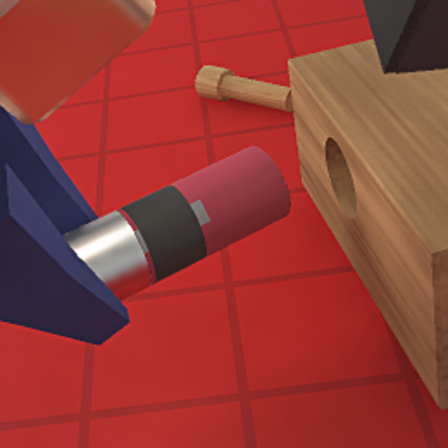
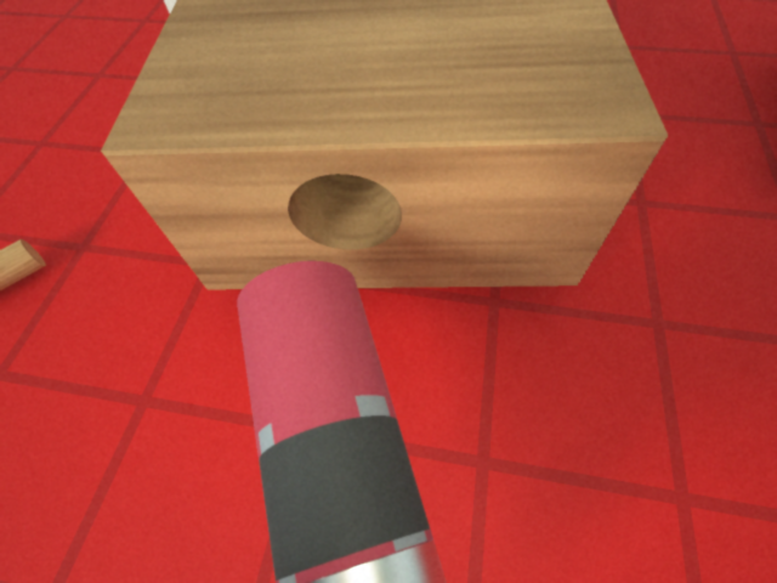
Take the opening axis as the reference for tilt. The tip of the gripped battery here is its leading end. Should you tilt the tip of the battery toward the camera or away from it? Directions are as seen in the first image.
toward
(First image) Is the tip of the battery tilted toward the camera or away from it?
away
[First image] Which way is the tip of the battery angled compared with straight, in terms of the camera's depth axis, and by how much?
Away from the camera, 13.3°
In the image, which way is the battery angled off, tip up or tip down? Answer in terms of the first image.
Tip up
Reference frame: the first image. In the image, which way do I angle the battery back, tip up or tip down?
Tip down
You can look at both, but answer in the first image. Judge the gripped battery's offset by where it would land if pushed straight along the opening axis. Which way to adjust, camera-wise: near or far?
Near.
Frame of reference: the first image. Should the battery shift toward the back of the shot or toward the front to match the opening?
Toward the front
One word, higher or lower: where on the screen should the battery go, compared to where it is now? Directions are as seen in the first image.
lower
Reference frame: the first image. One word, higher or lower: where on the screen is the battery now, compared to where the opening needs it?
higher
